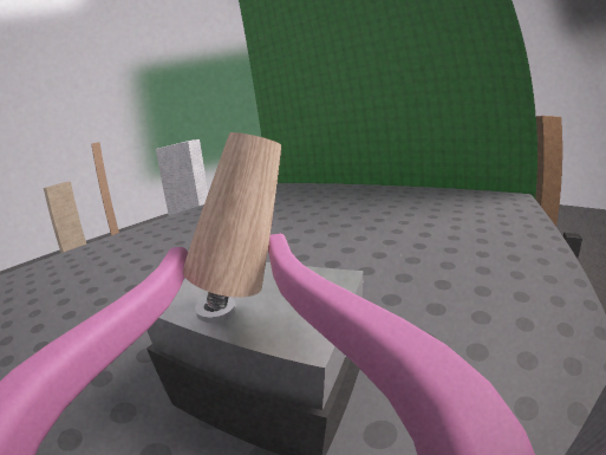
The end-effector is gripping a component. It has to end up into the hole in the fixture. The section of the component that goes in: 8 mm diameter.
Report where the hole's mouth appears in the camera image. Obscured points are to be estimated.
(214, 305)
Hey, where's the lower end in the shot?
(216, 304)
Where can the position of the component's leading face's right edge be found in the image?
(226, 305)
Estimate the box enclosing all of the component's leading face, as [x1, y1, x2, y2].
[205, 299, 226, 310]
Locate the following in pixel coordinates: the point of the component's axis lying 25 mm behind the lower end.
(231, 240)
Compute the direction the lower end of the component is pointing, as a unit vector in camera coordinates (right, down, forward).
[-0.23, 0.96, 0.14]
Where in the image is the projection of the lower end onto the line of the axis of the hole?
(212, 296)
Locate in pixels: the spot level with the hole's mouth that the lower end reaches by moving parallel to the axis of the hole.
(218, 313)
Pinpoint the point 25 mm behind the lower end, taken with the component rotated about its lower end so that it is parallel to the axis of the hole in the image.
(202, 241)
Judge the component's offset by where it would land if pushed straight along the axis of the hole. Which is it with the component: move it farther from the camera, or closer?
Move it farther from the camera, 6.3 mm.
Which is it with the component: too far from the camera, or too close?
Too close to the camera, 6.3 mm.
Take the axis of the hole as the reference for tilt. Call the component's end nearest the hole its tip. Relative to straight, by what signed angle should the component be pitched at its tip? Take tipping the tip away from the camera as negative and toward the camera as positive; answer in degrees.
-1.6°
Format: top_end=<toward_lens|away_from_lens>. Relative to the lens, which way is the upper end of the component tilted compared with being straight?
top_end=away_from_lens
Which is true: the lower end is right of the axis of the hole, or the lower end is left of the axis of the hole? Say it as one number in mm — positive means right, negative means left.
0.6
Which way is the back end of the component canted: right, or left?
It's canted right.
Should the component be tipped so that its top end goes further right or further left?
left
